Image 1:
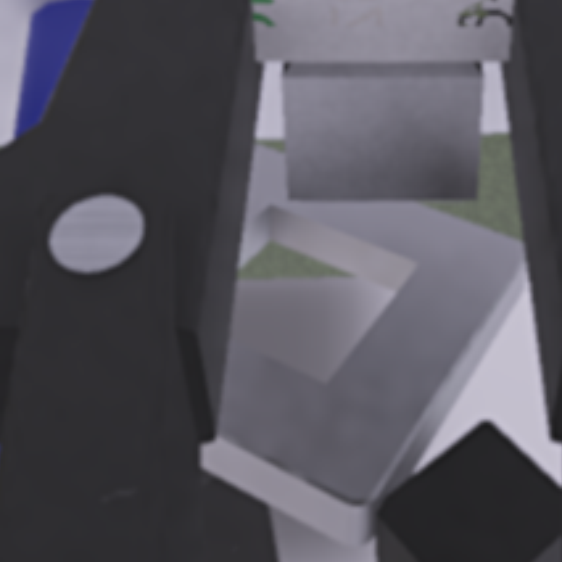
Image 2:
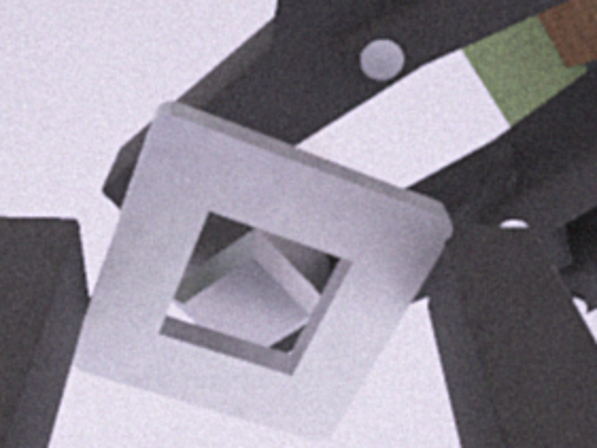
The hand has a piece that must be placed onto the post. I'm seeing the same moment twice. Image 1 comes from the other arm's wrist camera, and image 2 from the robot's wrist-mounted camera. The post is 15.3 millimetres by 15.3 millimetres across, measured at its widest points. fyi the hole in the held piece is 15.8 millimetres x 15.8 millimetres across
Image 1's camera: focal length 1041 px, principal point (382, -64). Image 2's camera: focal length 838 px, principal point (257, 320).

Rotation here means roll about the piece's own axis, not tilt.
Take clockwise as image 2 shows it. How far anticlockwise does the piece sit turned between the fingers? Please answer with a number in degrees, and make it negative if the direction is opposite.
-21
